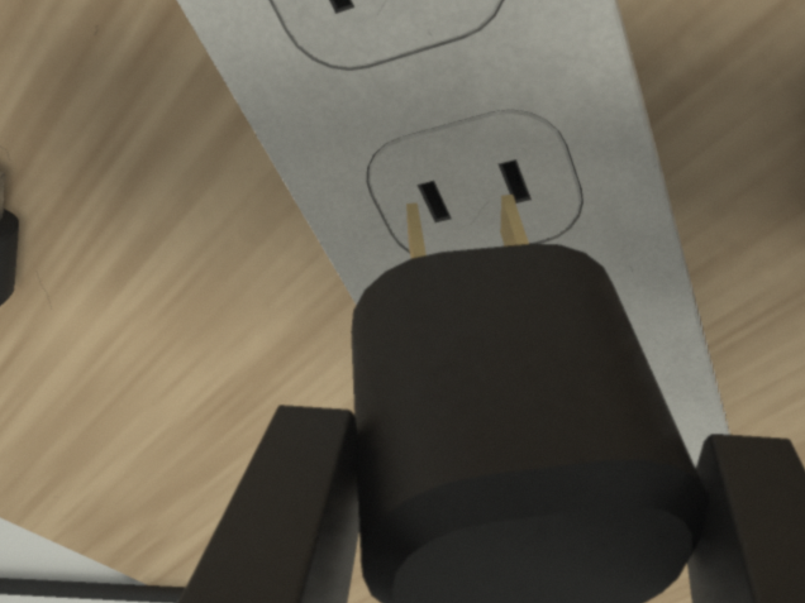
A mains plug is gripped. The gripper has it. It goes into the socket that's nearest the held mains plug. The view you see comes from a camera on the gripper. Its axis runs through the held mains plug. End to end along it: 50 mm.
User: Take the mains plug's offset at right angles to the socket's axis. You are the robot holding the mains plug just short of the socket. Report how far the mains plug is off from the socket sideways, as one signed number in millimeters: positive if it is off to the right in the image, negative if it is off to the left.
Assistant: -2 mm
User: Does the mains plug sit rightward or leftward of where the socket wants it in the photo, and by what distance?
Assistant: Leftward, 2 mm
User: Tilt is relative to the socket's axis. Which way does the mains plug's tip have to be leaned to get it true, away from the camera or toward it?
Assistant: Toward
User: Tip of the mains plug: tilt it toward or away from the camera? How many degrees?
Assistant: Toward, 2°
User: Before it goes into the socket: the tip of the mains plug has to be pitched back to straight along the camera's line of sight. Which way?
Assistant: Toward the lens
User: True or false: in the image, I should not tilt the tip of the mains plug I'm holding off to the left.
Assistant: True
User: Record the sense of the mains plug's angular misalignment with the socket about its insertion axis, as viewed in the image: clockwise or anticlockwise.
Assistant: clockwise
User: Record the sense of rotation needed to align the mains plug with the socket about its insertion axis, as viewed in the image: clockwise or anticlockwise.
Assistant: anticlockwise
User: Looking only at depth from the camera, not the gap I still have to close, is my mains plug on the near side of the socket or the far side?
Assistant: It's on the near side.
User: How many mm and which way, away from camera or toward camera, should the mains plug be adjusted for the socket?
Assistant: 4 mm away from the camera.
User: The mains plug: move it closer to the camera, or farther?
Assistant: Farther
